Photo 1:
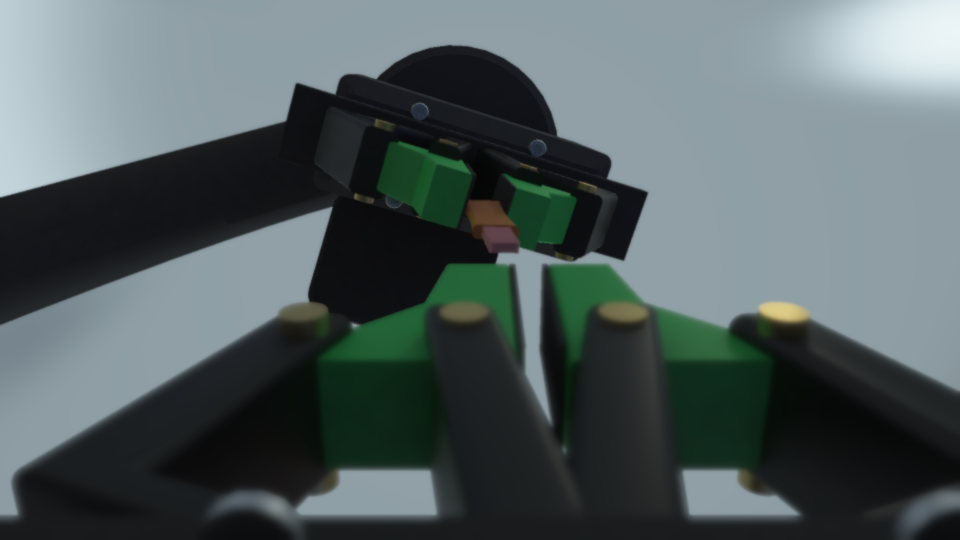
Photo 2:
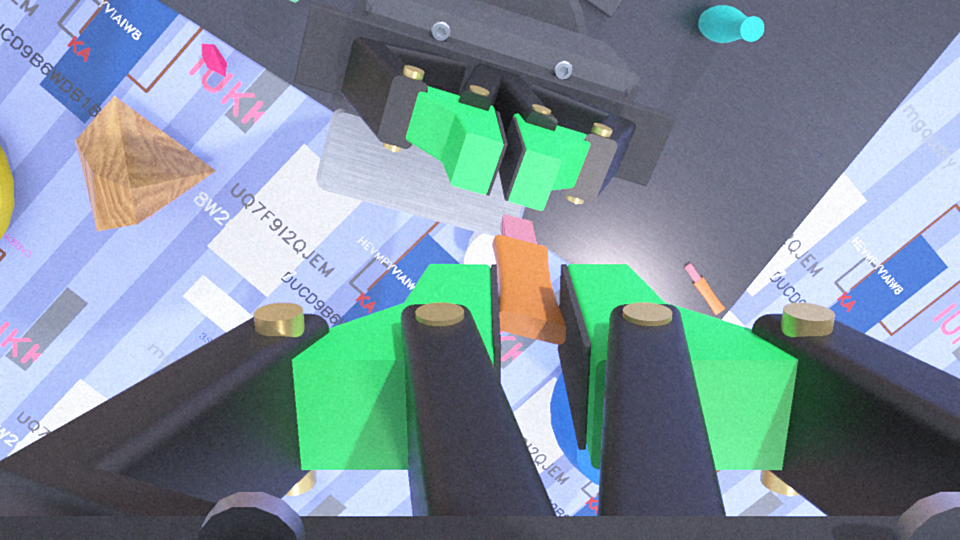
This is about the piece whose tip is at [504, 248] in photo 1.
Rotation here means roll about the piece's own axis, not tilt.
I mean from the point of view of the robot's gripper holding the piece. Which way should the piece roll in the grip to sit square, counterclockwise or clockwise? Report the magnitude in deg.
15° counterclockwise
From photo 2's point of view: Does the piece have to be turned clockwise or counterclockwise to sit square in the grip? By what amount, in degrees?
15° counterclockwise
